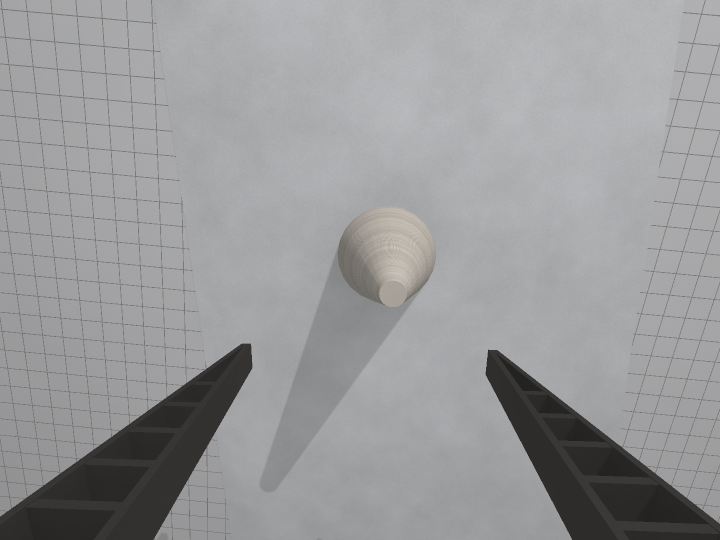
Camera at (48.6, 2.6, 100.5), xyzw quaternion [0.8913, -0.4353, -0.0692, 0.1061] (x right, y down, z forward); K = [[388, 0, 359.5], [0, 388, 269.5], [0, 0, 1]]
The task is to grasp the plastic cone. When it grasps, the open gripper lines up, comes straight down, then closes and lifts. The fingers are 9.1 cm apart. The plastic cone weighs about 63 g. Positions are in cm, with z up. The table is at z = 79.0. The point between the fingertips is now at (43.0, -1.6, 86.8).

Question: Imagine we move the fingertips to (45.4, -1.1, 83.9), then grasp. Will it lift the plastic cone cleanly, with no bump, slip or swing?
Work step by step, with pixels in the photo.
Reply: Open fingertips: (292, 280) and (496, 284)
Their height above the table: 4.9 cm
Way in: clear.
The fingers overlap it by 2.1 cm from their tips.
Width at the pads: 2.3 cm
Once gripped, the pads press on it about 20° from head-on.
Weight: about 63 g
Center of mass: (388, 264), 0.2 cm horizontally from the middle of where it's gripped
The pads can hold that.
Answer: Yes
